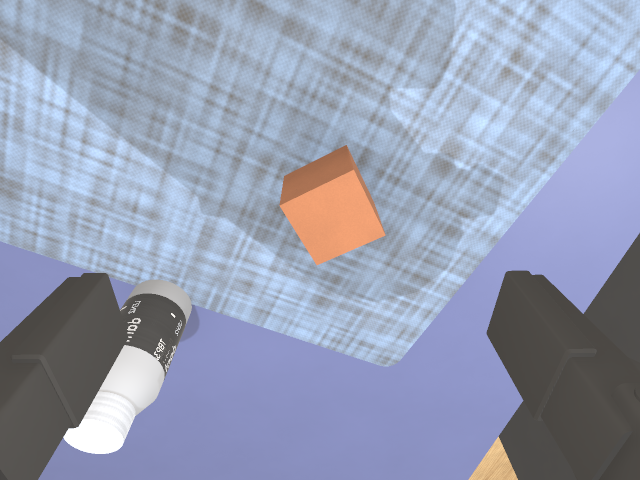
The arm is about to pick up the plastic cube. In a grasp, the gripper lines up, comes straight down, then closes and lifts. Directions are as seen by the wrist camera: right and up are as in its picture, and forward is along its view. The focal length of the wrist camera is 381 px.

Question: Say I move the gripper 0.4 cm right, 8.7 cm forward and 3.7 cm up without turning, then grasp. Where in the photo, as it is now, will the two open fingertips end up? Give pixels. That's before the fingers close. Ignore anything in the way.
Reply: (225, 194) and (418, 194)

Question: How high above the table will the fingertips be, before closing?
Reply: 4.4 cm

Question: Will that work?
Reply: No.
